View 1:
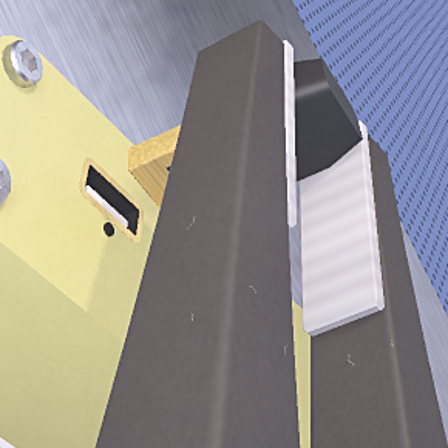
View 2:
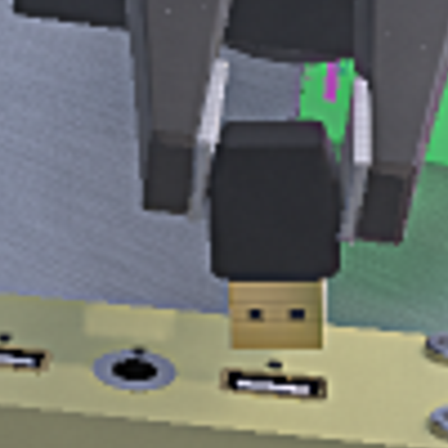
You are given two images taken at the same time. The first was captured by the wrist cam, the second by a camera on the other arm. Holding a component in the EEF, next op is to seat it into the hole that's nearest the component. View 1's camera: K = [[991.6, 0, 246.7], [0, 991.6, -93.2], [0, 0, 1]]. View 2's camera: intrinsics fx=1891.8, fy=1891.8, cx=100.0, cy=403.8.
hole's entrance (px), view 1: (112, 200)
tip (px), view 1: (148, 184)
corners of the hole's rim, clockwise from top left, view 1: (89, 163), (139, 210), (135, 236), (84, 189)
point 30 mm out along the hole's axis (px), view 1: (286, 125)
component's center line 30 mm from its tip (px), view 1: (336, 101)
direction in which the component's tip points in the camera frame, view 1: [-0.89, 0.43, 0.16]
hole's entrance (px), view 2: (273, 384)
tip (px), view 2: (277, 341)
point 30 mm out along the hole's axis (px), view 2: (296, 175)
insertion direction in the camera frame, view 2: [-0.05, 0.87, 0.50]
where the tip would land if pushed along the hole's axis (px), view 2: (273, 384)
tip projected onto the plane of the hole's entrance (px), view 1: (112, 200)
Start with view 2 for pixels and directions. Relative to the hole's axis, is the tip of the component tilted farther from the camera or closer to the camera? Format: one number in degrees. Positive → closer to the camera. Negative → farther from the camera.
-8
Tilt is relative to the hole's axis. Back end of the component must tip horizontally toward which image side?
Right
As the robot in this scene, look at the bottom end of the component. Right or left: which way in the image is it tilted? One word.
right
